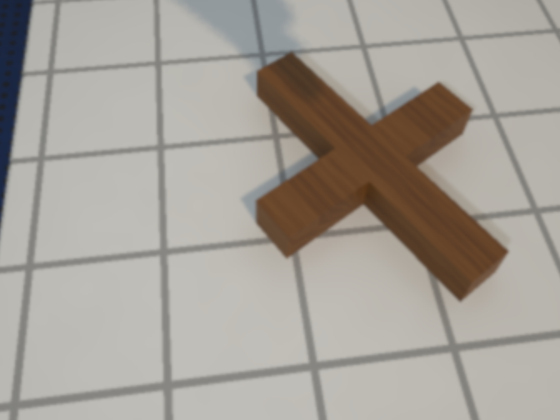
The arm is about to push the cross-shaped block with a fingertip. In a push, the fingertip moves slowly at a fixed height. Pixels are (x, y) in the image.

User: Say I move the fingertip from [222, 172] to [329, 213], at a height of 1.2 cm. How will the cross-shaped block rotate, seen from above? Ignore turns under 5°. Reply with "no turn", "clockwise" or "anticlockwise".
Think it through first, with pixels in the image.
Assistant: In the image, it goes mostly right.
The center of mass is at [367, 164].
The push's line passes below the center of mass.
Pushing right, below the center of mass, turns it counterclockwise.
Answer: anticlockwise
